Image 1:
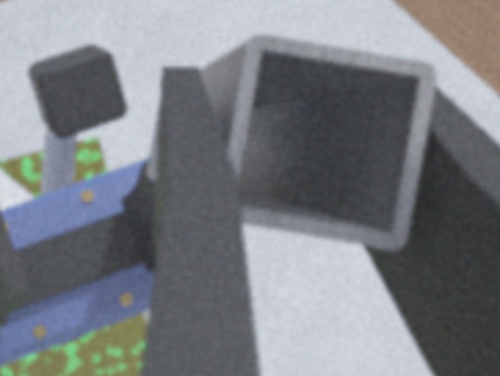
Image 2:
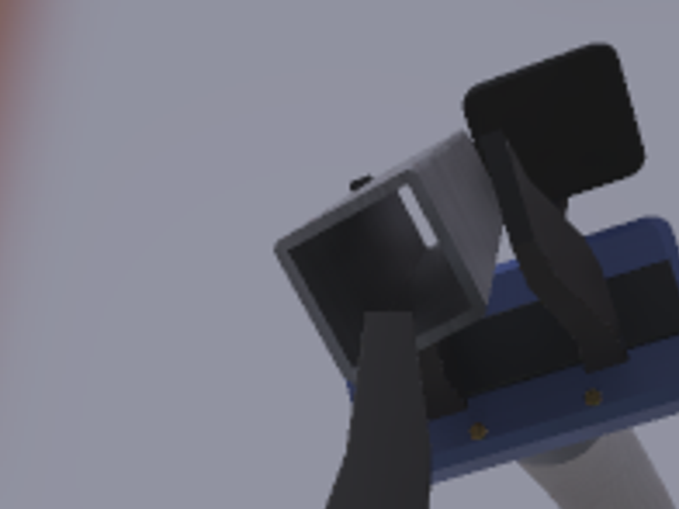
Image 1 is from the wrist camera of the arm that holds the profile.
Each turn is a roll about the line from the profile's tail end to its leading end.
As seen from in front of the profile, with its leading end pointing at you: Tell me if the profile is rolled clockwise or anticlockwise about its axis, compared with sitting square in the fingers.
anticlockwise
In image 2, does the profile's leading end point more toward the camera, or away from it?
toward
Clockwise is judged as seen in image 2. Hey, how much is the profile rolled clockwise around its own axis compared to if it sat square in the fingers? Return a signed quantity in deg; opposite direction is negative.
-10
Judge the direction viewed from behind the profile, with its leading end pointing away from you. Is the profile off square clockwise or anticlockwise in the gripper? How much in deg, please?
10° clockwise
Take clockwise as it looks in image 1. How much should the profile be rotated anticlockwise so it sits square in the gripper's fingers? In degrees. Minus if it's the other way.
+10
